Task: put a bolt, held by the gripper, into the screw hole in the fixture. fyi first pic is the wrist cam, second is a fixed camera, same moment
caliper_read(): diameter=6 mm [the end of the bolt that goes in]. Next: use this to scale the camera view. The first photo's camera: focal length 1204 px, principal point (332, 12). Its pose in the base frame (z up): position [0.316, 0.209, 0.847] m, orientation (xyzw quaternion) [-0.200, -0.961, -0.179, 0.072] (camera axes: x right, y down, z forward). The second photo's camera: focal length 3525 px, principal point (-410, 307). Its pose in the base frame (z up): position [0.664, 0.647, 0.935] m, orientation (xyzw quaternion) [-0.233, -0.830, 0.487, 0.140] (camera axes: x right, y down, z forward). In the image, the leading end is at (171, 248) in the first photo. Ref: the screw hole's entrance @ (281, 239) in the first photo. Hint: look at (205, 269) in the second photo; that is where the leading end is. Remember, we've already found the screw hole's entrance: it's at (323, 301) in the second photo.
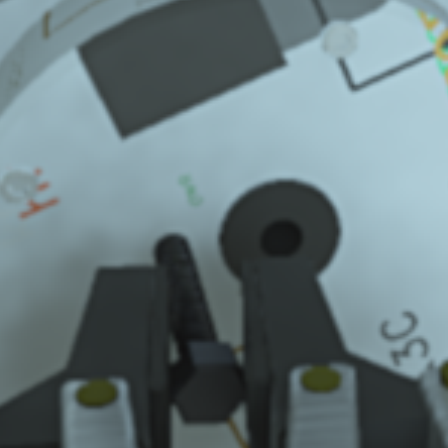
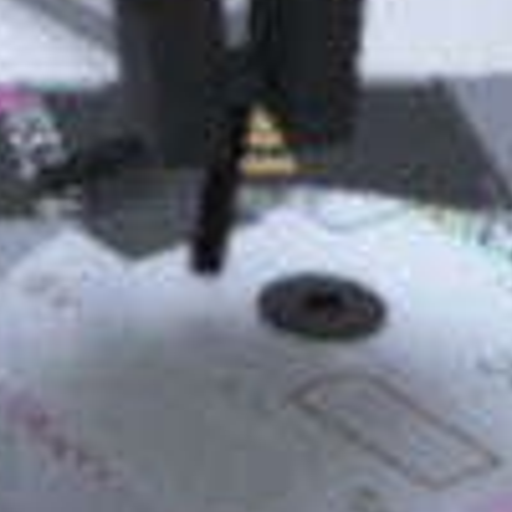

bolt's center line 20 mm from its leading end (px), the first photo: (192, 326)
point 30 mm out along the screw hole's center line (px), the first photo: (319, 346)
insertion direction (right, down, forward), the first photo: [-0.21, -0.32, 0.93]
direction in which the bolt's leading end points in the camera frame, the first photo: [-0.26, -0.36, 0.90]
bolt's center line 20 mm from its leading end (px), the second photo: (227, 153)
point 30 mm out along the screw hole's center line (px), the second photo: (344, 122)
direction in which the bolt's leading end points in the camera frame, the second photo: [-0.07, 0.85, 0.52]
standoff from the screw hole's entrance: 5.3 mm
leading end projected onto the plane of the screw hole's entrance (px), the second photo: (202, 300)
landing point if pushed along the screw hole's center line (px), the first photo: (168, 232)
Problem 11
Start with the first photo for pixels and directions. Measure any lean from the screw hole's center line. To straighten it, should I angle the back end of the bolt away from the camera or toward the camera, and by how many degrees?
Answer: Toward the camera, 3 degrees
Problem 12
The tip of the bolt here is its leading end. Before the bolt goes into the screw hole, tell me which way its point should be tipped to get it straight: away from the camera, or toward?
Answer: Away
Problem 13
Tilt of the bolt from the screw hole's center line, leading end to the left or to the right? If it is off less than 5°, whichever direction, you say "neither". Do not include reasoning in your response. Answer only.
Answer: neither
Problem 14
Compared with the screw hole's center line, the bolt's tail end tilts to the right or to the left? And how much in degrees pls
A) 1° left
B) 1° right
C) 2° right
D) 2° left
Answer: C
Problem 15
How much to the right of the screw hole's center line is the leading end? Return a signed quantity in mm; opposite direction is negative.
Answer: -16.8
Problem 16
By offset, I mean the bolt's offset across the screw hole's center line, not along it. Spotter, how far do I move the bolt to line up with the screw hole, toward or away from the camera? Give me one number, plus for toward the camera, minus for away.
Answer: -6.8 mm
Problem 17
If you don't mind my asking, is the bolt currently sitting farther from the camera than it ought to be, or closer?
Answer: closer
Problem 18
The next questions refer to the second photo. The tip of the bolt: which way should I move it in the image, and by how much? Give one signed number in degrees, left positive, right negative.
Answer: -4°
